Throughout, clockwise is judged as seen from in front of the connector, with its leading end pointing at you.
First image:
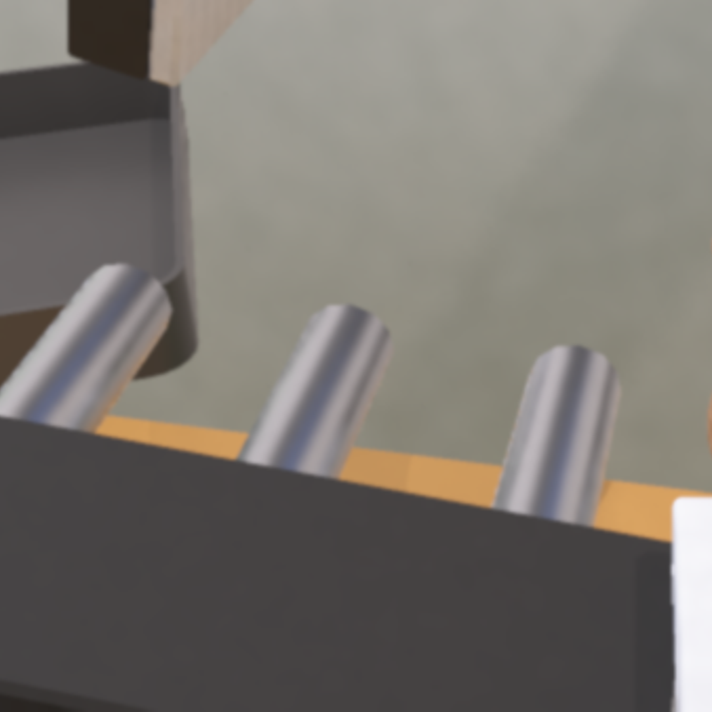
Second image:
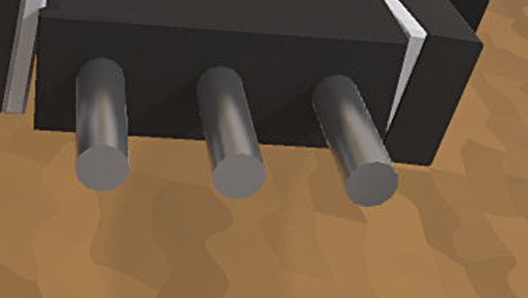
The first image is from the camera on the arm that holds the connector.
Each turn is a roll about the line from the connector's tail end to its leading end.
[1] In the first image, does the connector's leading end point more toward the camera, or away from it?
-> away

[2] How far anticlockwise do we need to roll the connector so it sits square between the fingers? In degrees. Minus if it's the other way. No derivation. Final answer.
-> -7

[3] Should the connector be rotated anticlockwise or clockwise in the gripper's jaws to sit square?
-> clockwise
